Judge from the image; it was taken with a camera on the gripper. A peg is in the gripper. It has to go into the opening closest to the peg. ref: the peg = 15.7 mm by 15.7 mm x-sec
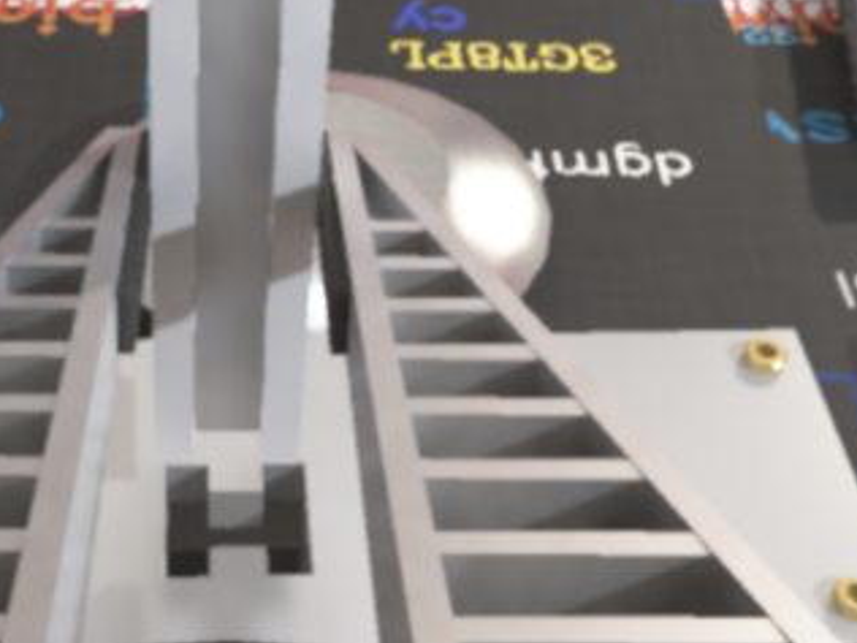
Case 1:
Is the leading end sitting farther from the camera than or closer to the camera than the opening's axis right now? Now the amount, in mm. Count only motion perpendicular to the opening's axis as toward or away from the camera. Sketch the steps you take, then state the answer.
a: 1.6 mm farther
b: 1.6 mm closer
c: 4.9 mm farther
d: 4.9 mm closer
Leading end at (226, 406), opening at (237, 518)
Gap along the axis ≈ 13.5 mm
Pushed straight in, it lands at (226, 486)
Its miss has a component of 32.2 px farther from the camera
Scale that way ≈ 6.6 px/mm
Offset = 32.2 / 6.6 = 4.9 mm
Answer: c
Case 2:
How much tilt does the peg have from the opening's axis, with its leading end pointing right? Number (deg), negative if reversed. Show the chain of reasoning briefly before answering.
Leading end at (226, 406)
50 mm back along its center line: (237, 53)
If it were straight, that would be at (228, 35)
The difference has a component of 9.0 px right
At about 10.65 px/mm, that's 9.0 / 10.65 = 0.8 mm
Its rear end leans asin(0.8 / 50) = 1° that way, so its leading end points left
Answer: -1
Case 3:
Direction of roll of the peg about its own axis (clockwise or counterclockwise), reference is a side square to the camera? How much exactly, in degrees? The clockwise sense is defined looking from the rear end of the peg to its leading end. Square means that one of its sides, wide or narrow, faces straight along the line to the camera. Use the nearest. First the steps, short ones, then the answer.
Across its leading end, its midline runs from (157, 404) to (296, 407)
Square to the camera, that would run from (157, 404) to (296, 408)
So it's rolled about 1° counterclockwise
Answer: Counterclockwise, 1°
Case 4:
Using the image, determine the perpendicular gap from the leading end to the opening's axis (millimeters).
5.0 mm
